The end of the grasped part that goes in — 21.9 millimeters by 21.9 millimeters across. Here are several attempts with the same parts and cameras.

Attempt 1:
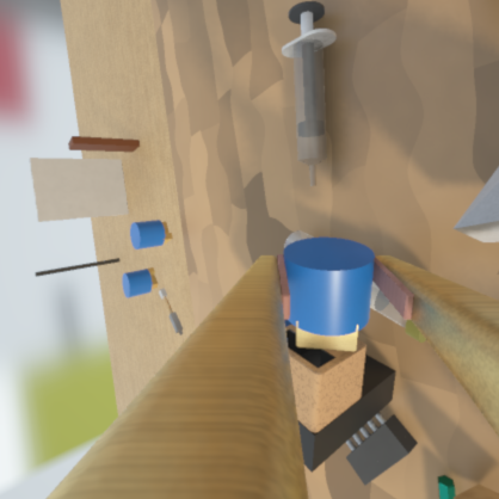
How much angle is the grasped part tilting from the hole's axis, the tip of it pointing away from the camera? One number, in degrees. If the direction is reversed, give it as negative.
9
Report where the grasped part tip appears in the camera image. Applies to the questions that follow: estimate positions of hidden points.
[325, 330]

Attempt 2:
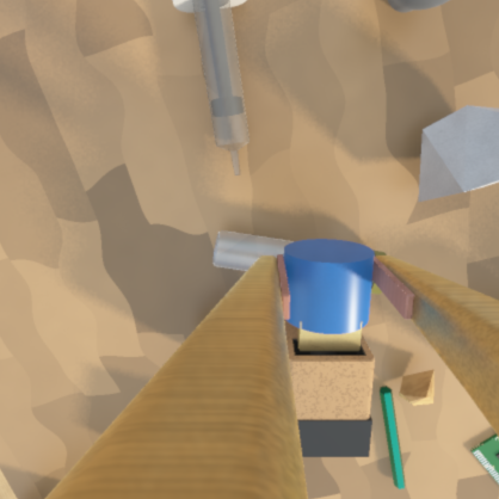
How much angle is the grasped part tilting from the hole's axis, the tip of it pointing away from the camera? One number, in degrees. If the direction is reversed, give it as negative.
0
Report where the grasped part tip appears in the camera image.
[324, 334]

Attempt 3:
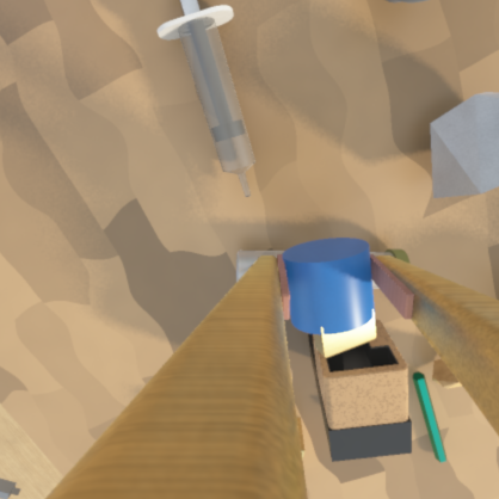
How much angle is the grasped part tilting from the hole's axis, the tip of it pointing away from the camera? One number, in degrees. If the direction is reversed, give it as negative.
-7
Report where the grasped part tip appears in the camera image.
[334, 335]

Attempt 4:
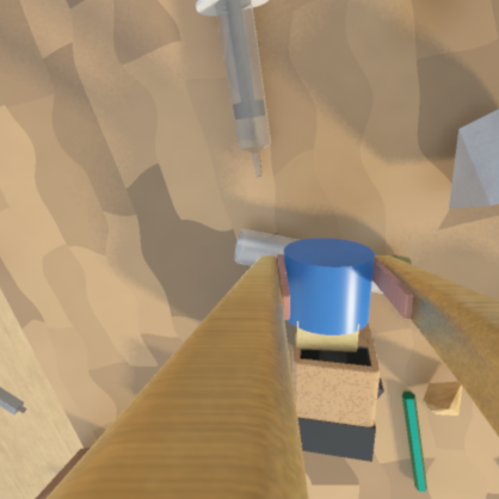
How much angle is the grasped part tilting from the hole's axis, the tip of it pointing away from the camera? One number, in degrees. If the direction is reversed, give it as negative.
0
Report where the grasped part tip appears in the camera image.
[324, 332]

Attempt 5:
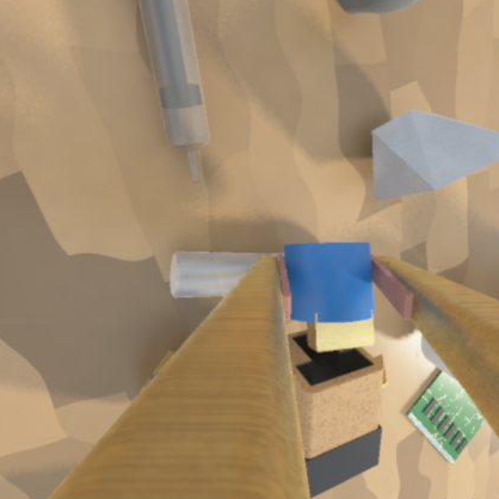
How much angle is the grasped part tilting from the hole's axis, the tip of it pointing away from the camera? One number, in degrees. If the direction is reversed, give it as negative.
-18
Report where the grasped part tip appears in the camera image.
[330, 340]

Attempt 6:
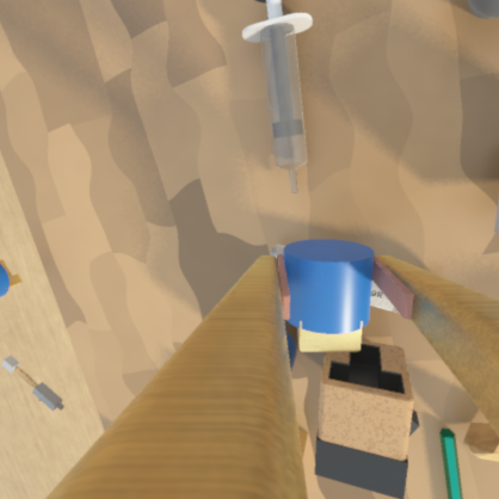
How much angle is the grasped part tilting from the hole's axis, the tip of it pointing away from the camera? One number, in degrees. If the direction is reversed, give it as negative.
-1
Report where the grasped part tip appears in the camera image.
[324, 335]

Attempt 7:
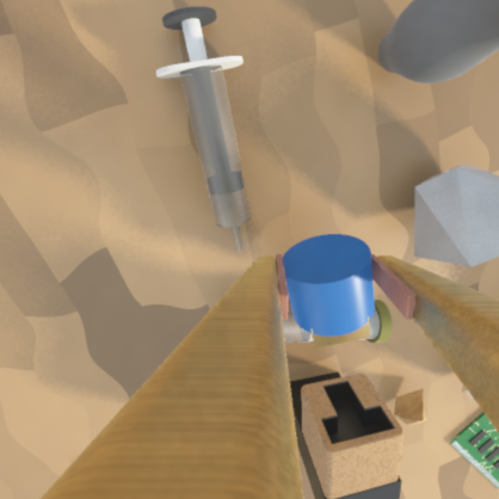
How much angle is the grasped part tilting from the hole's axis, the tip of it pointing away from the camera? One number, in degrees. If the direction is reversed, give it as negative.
15
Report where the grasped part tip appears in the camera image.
[335, 322]
